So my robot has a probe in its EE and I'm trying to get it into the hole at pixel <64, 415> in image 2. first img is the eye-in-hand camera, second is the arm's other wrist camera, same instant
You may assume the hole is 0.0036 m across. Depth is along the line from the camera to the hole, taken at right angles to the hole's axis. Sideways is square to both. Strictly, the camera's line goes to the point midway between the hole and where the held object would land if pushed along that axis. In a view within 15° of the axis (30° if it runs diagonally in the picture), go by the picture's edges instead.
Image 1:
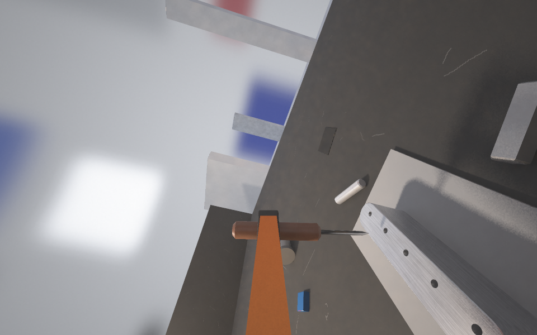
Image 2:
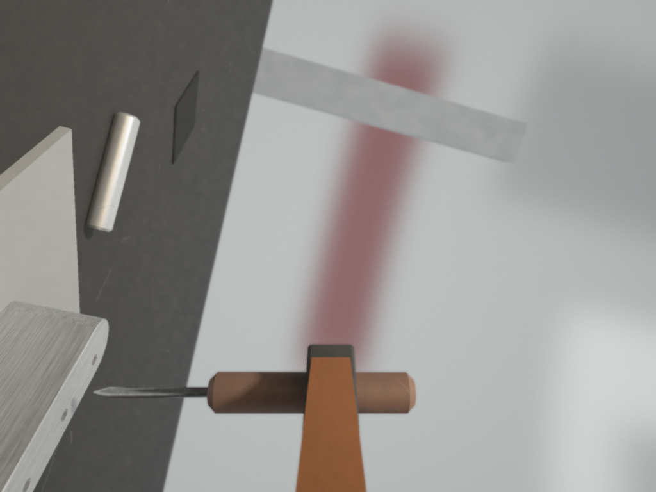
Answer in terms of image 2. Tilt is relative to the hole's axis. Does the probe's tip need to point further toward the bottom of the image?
No

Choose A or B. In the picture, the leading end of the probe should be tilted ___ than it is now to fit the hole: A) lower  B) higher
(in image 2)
B

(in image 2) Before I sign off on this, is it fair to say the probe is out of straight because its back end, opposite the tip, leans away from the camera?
No

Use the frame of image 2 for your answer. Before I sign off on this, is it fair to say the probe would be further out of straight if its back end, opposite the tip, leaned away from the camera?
No

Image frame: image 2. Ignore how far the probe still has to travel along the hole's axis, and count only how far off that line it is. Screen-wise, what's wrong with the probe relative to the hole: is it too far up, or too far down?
It's too far up on the screen.

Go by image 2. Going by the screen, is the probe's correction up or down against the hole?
The correction is down on the screen.

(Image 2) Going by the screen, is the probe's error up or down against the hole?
The error is up on the screen.

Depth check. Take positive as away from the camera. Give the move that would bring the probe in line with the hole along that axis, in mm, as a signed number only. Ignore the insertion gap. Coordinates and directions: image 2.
+3.6
